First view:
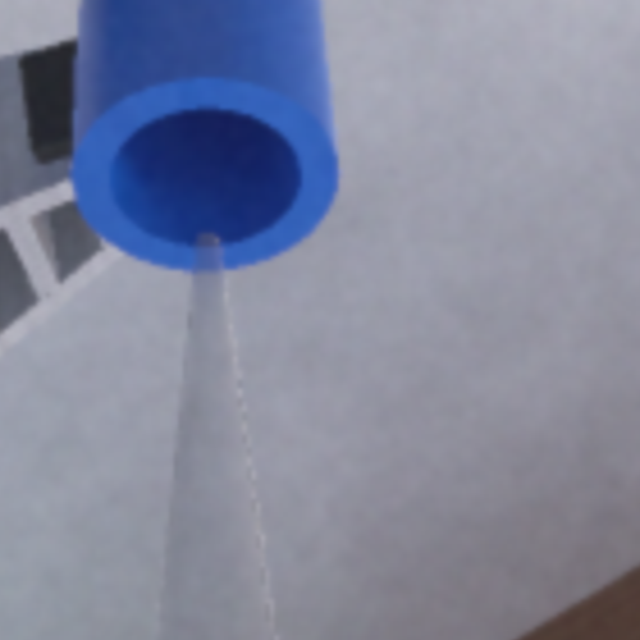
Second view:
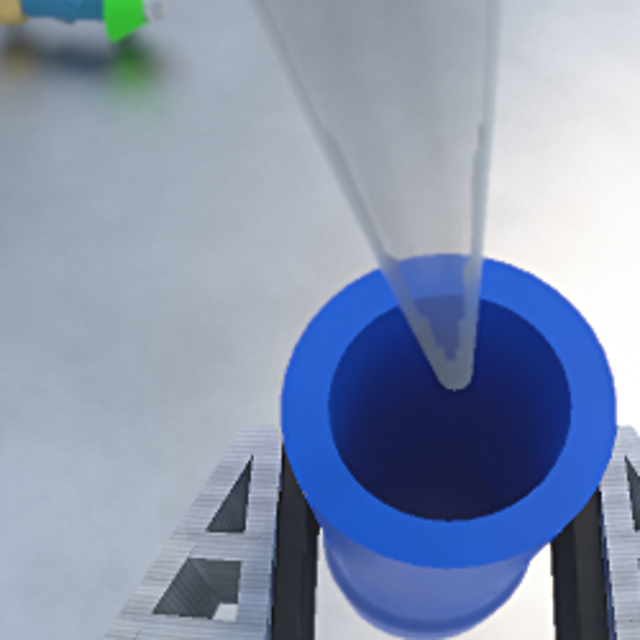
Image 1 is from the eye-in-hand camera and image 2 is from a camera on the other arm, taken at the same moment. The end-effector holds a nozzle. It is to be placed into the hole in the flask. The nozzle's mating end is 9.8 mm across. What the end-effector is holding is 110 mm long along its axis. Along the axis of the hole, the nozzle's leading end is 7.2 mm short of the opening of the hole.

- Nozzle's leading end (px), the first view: (207, 242)
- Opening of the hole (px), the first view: (205, 179)
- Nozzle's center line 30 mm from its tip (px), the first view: (213, 527)
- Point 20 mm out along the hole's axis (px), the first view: (210, 365)
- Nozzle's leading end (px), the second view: (455, 374)
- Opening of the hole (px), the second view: (450, 404)
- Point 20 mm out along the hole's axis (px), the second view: (466, 300)
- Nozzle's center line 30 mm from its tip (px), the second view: (403, 110)
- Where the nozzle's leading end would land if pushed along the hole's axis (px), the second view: (450, 404)
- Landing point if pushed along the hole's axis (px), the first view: (205, 179)

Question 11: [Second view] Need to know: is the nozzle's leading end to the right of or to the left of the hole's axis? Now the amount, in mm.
0.0 mm

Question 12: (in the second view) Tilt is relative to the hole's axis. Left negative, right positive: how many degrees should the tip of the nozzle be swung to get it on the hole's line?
-6°

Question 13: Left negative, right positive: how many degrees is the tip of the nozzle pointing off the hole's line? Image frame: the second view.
6°
